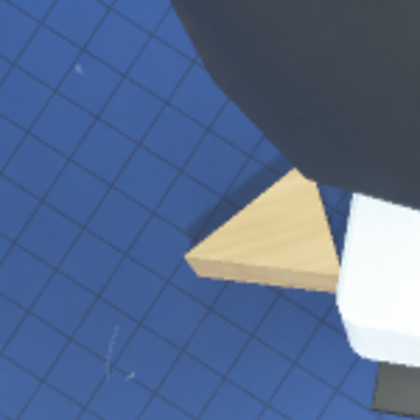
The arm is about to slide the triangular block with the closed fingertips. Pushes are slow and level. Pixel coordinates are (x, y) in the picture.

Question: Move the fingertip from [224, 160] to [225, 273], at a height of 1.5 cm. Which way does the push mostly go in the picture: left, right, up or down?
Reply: down

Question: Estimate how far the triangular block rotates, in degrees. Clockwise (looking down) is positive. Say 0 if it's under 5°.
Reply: -43
